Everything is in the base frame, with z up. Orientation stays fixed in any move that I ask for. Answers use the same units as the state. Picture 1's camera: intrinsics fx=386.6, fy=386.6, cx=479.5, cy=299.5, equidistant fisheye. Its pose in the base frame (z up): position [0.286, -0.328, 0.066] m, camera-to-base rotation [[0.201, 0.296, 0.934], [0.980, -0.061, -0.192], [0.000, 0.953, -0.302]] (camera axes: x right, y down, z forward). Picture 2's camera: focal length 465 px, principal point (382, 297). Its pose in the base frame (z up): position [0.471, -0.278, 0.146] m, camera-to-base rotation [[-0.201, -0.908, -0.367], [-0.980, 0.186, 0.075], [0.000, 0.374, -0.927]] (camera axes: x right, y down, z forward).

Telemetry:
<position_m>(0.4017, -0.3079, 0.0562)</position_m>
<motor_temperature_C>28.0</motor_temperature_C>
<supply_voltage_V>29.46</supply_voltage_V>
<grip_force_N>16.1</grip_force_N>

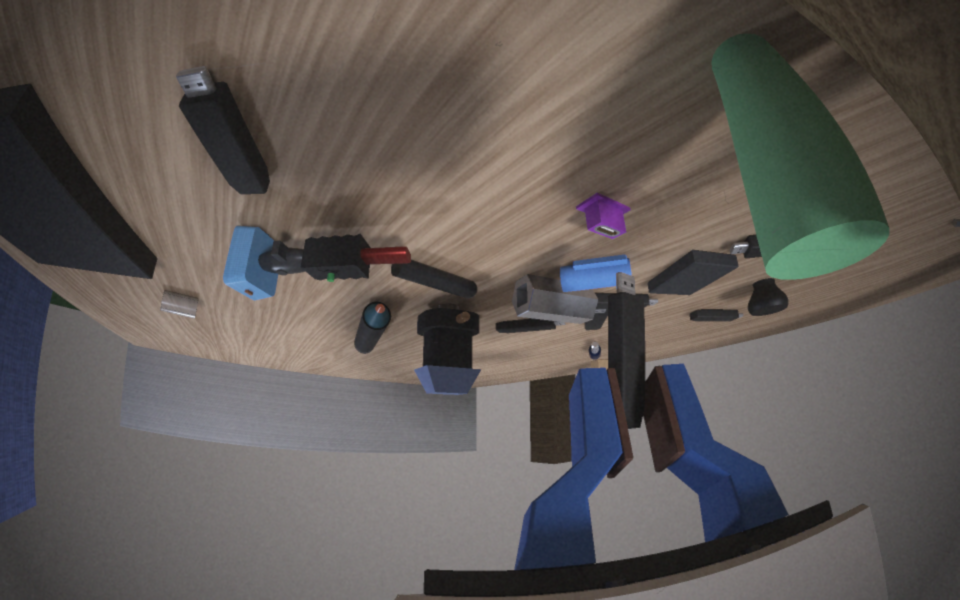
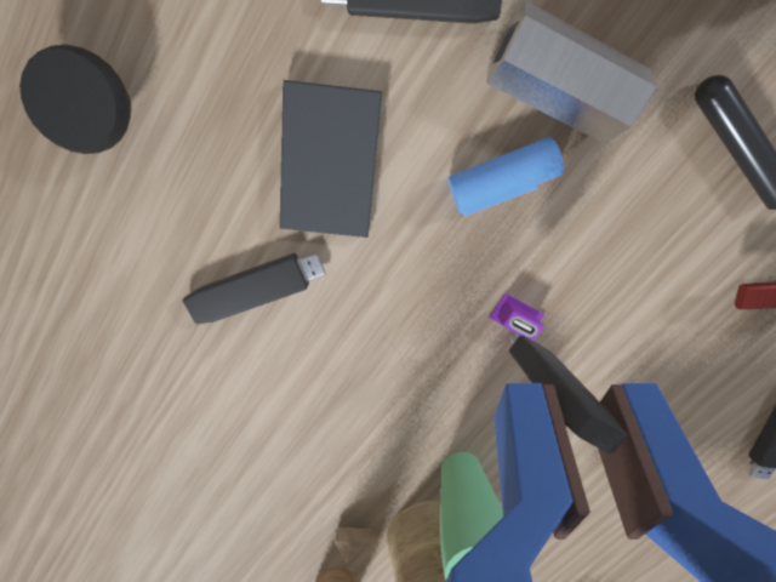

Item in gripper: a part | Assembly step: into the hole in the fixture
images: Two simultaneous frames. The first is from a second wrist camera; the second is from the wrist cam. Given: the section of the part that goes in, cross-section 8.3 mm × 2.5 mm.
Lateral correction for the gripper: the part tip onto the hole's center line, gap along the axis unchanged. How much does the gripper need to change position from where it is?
(-0.0028, -0.0044, 0.0000)
